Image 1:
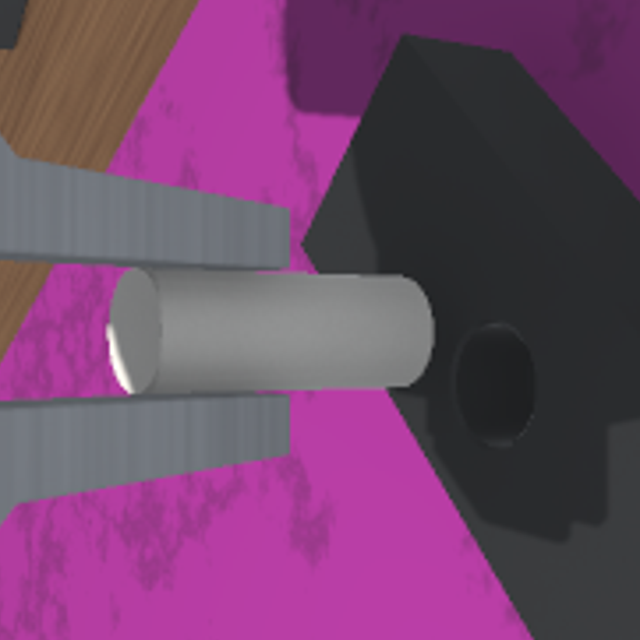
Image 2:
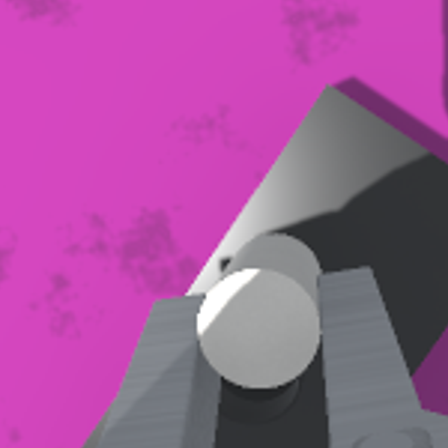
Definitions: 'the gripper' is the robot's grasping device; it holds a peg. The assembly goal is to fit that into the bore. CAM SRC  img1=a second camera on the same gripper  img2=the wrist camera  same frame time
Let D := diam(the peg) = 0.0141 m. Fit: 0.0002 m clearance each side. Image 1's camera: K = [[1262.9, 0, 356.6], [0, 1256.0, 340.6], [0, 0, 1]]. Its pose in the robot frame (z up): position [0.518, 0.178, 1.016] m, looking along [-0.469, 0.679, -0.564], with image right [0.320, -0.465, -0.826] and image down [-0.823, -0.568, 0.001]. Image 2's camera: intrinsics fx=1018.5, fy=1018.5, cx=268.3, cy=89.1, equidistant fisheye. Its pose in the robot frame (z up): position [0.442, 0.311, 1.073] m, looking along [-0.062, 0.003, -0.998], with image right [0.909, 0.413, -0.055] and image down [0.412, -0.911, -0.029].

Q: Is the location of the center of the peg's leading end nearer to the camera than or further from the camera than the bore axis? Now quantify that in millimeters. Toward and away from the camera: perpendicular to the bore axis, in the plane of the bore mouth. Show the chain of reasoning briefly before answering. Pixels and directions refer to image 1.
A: Image 1: leading end at (399, 332), bore at (491, 384)
Image 2: leading end at (274, 280), bore at (252, 377)
Let g be the gap along the axis, d the offset away from image 1's camera, and s the offset downward in image 1
s ≈ -6.6 mm
In image 1 it looks 11.4 mm out along the axis: 0.76 g + 0.65 d + 0.02 s = 11.4
In image 2 it looks -15.1 mm out along the axis: 0.26 g - 0.86 d + 0.43 s = -15.1
Solving: g = 2.4 mm, d = 15.0 mm
Answer: Further, 15.0 mm
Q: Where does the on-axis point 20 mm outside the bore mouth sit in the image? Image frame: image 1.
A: (351, 388)
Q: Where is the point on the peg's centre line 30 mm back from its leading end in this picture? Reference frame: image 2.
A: (262, 318)
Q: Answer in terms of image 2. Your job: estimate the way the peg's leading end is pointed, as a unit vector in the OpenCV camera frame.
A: [0.06, 0.03, 1.00]
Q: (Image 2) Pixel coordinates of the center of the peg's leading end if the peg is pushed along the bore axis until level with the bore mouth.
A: (275, 277)
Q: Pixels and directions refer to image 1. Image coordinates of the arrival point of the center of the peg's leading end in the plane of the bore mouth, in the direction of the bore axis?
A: (414, 332)
